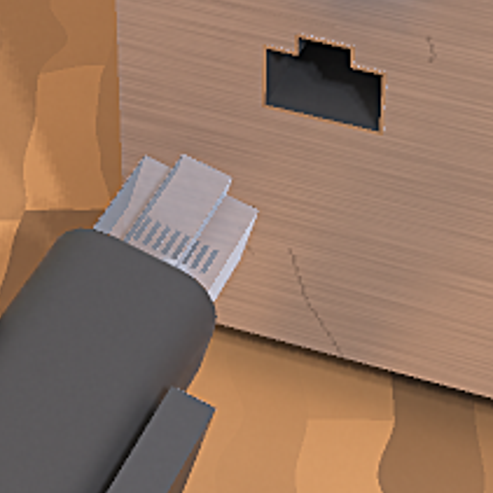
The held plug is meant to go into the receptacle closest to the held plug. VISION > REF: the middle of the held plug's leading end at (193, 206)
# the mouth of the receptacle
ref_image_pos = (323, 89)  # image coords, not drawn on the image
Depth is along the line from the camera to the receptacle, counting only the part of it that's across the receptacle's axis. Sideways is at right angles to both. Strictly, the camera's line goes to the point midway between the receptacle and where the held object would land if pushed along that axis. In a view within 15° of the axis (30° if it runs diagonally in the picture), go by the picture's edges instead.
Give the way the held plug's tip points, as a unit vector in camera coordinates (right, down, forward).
[0.38, -0.53, 0.76]
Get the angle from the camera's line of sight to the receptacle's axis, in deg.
41 degrees
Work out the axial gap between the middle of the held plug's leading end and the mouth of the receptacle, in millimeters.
20.4 mm
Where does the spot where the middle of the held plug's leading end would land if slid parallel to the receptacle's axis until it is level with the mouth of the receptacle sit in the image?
(271, 83)
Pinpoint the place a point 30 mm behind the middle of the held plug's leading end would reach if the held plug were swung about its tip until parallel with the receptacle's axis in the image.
(56, 424)
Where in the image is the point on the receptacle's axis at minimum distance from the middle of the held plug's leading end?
(248, 214)
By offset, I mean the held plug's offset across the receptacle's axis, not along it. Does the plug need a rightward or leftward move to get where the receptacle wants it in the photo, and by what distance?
Rightward, 4.7 mm
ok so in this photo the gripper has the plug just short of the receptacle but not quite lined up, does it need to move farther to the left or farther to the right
farther to the right
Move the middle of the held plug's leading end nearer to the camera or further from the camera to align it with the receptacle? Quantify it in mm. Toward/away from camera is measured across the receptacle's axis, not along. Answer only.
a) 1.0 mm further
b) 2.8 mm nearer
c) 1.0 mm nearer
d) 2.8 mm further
b
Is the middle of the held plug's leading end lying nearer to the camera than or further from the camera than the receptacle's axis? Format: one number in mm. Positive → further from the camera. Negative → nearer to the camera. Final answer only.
2.8
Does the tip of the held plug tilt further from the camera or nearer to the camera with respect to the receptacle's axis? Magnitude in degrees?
further, 2 degrees
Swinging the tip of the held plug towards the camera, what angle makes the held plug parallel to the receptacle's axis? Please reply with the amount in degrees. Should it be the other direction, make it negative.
2
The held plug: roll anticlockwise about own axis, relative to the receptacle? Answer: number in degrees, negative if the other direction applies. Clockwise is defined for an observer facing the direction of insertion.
-15
